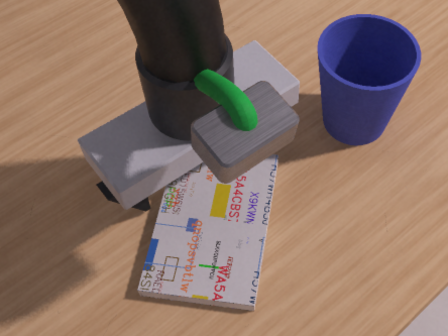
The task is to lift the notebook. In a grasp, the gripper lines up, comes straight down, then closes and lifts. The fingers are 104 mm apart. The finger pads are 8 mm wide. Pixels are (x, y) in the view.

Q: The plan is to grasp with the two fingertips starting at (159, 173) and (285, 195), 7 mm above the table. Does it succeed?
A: Yes.
